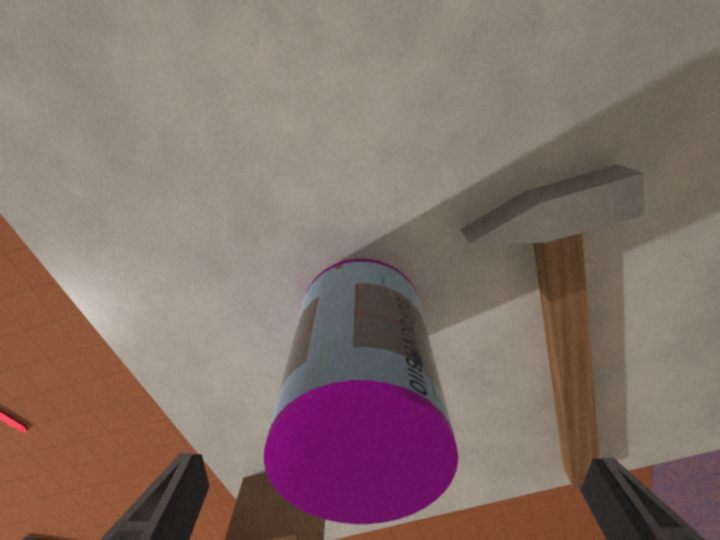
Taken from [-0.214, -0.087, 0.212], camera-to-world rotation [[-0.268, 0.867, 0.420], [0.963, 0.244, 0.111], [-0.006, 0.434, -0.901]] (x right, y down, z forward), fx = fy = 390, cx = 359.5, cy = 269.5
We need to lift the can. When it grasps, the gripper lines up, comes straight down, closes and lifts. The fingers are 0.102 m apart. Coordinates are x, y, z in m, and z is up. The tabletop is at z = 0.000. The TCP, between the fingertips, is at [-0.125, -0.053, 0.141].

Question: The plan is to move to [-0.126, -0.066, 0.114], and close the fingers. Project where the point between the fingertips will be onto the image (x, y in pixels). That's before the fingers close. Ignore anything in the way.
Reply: [351, 388]

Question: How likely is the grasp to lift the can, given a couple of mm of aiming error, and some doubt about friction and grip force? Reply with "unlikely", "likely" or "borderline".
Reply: unlikely

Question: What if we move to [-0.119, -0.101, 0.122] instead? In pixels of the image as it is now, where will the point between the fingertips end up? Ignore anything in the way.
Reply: [231, 400]

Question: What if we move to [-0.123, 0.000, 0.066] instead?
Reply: [490, 349]

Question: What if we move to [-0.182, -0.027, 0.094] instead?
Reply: [515, 242]
